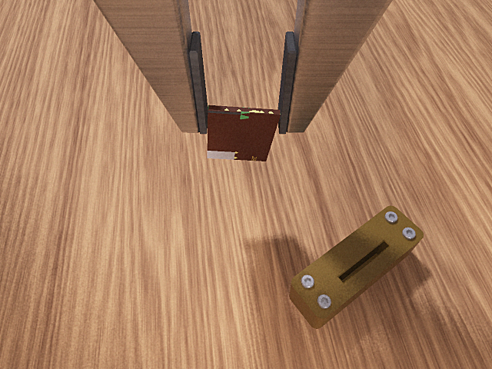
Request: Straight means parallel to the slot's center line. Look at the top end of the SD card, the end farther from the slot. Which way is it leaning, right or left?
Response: Right
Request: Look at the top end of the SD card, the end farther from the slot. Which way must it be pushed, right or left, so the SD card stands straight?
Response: Left
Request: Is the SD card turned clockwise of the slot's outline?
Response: Yes.
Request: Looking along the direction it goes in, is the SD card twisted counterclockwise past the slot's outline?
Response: No.
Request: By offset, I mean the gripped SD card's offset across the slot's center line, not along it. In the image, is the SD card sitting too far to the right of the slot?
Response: No
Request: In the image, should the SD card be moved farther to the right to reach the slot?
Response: Yes
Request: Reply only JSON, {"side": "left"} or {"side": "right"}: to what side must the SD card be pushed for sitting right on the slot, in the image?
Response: {"side": "right"}
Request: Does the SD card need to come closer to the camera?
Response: Yes.
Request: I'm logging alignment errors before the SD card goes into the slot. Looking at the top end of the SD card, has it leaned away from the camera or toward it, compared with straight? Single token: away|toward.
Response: toward
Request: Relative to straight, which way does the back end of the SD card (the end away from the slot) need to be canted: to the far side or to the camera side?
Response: Far side
